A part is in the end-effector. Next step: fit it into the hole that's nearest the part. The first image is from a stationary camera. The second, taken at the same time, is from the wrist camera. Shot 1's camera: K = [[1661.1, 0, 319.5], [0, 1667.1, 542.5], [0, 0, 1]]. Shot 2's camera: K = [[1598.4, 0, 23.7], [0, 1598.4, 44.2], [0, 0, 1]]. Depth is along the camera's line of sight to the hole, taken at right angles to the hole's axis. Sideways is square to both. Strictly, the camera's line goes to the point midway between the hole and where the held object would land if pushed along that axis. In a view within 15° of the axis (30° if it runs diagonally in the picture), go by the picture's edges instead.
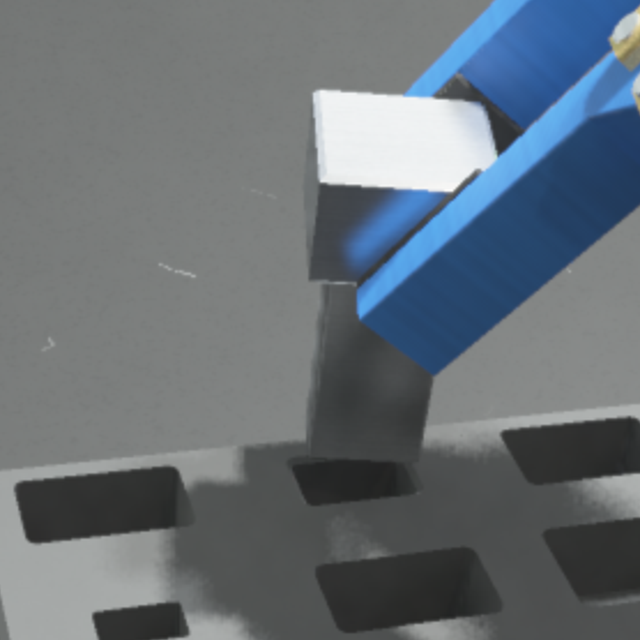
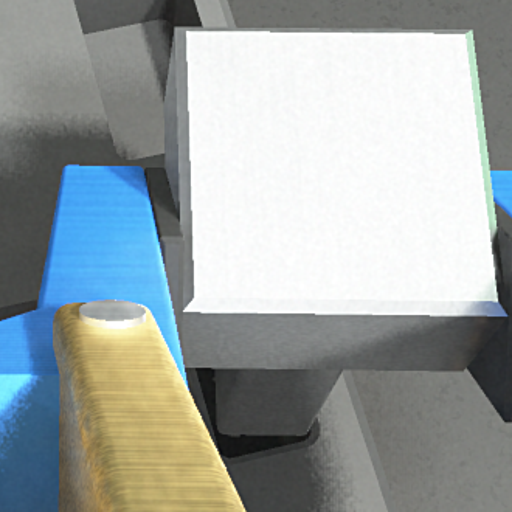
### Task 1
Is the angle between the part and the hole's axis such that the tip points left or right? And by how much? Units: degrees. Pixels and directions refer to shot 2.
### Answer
1° right
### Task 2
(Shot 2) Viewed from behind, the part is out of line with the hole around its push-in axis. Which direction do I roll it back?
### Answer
Counterclockwise
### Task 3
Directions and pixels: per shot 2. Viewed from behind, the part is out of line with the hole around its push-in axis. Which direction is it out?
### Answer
Clockwise
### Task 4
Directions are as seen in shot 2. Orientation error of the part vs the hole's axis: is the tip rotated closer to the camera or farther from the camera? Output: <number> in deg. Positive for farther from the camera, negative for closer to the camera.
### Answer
1
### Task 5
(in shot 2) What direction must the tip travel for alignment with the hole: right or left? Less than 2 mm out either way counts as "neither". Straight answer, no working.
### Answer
neither
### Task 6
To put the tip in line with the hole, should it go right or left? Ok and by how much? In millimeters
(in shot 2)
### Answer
1.0 mm left
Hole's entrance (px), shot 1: [354, 475]
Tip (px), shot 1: [361, 445]
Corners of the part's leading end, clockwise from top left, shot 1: [309, 426], [408, 431], [412, 463], [311, 458]
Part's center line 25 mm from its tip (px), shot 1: [378, 329]
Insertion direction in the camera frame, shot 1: [-0.10, 0.75, 0.65]
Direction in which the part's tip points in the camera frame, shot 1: [-0.10, 0.74, 0.67]
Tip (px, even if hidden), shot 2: [258, 356]
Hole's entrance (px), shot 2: [244, 367]
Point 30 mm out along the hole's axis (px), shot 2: [278, 289]
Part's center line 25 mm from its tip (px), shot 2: [283, 290]
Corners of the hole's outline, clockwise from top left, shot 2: [177, 300], [265, 280], [315, 436], [222, 458]
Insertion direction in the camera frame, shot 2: [0.00, 0.46, 0.89]
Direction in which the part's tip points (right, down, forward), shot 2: [0.02, 0.46, 0.89]
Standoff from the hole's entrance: 6.3 mm
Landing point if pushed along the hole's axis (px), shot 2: [251, 370]
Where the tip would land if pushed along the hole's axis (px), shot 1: [357, 472]
